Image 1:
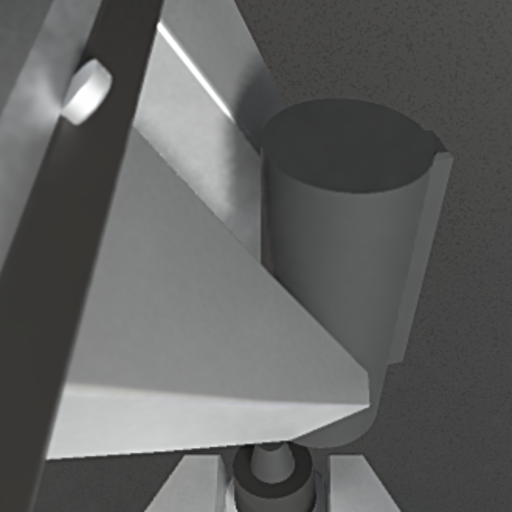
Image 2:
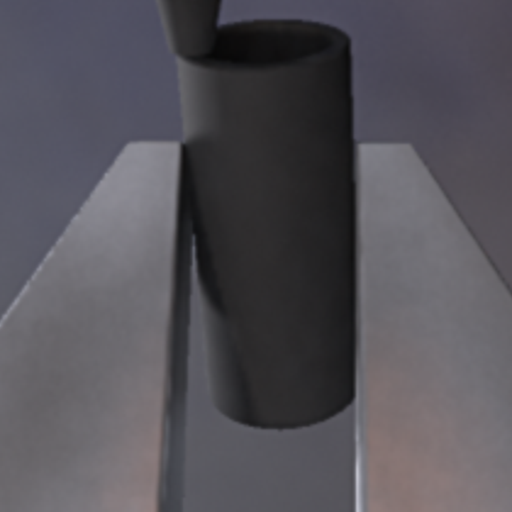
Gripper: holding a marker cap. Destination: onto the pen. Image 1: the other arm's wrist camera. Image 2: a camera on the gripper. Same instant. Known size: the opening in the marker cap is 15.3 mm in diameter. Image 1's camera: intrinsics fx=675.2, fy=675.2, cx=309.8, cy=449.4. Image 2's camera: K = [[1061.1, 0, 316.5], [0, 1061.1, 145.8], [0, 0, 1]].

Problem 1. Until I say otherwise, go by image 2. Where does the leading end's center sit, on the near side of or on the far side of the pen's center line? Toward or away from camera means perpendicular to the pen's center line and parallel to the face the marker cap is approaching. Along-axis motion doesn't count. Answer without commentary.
Far side
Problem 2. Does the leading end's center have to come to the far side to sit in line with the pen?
No
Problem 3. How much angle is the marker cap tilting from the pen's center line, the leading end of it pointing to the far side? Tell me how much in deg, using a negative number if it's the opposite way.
-3
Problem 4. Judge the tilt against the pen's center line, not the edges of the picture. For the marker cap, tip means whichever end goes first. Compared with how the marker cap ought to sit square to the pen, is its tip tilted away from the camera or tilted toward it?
Toward it
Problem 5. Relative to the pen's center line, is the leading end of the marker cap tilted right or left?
Left
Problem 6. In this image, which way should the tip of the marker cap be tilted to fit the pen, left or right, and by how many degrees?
Right, 2 degrees
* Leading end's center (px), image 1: (318, 401)
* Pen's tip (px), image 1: (270, 439)
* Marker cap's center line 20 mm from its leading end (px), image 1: (329, 306)
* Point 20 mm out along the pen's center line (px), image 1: (263, 352)
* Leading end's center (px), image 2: (263, 41)
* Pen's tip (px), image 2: (191, 50)
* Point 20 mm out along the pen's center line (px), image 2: (198, 234)
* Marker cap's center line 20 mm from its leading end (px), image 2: (274, 210)
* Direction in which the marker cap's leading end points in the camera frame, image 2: [-0.04, -0.93, -0.38]
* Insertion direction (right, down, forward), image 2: [0.00, -0.95, -0.32]
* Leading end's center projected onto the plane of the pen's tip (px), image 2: (263, 34)
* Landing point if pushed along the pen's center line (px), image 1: (318, 404)
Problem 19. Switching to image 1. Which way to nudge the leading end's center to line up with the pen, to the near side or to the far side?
Near side
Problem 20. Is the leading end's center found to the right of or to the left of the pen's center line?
Right
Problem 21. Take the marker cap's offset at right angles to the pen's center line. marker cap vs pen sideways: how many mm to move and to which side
8 mm, left
